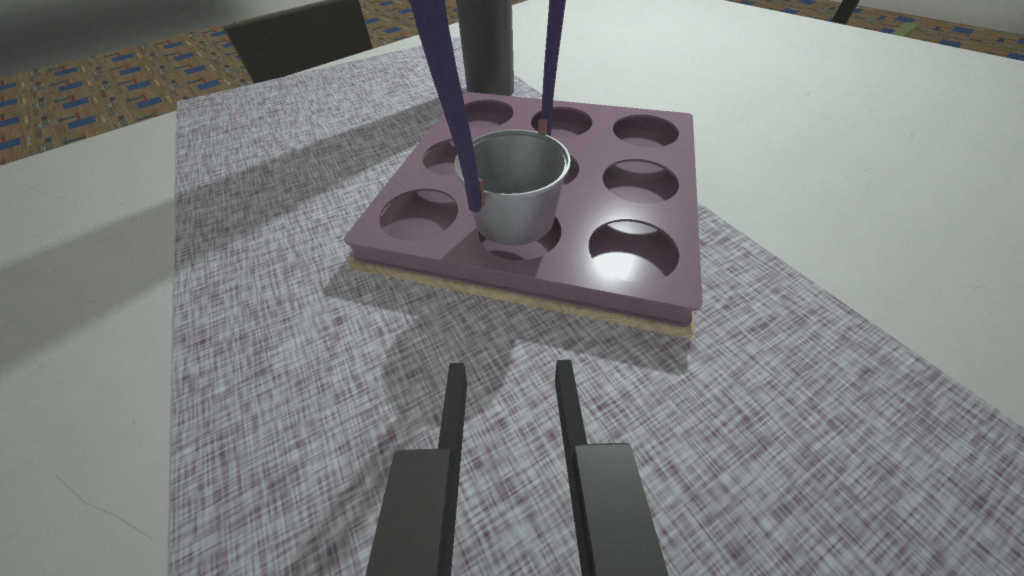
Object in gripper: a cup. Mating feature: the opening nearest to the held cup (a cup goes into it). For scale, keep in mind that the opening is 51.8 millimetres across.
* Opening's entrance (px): (519, 229)
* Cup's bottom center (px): (514, 217)
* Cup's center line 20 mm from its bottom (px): (513, 189)
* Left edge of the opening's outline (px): (478, 230)
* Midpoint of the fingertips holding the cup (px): (513, 173)
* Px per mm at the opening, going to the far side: 1.1
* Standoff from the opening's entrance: 11.1 mm
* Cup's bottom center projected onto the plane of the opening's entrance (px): (514, 231)
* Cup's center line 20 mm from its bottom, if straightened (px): (513, 189)
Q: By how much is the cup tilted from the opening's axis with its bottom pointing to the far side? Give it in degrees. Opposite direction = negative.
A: 0
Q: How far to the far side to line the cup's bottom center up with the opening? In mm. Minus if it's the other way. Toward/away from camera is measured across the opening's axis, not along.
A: +1.6
